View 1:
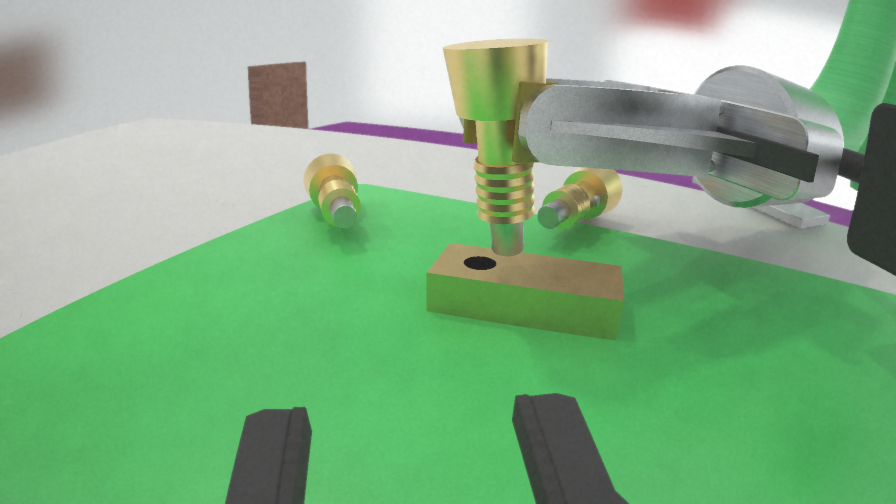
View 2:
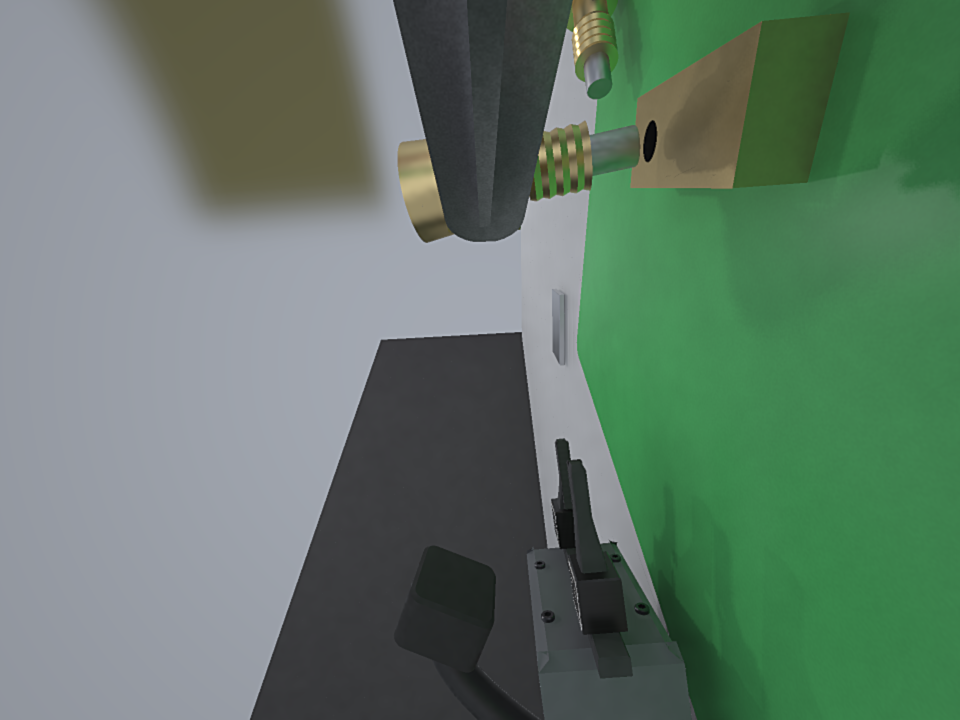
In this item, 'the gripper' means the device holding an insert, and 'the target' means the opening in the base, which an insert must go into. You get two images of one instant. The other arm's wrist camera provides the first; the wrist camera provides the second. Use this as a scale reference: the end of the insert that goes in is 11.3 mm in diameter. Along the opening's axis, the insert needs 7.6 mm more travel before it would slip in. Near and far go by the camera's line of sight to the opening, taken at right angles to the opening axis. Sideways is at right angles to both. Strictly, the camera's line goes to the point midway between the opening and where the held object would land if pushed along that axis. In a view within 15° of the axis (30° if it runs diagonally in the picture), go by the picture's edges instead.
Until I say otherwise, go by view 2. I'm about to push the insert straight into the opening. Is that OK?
Not yet. Swing the insert's rear end 7 degrees up in the image and 4 degrees towards the camera, pivoting on its tip. Move the insert 0.8 mm up in the image and 10.0 mm away from the camera. Then push it straight in.
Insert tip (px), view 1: (507, 248)
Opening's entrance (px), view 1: (480, 262)
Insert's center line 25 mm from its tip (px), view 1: (504, 180)
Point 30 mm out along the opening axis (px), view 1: (483, 181)
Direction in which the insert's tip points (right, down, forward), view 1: [0.10, 0.87, 0.48]
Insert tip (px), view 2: (635, 146)
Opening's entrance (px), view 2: (649, 141)
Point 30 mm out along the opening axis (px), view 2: (554, 149)
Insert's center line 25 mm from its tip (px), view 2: (550, 164)
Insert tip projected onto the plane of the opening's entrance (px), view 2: (661, 143)
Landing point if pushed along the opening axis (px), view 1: (506, 268)
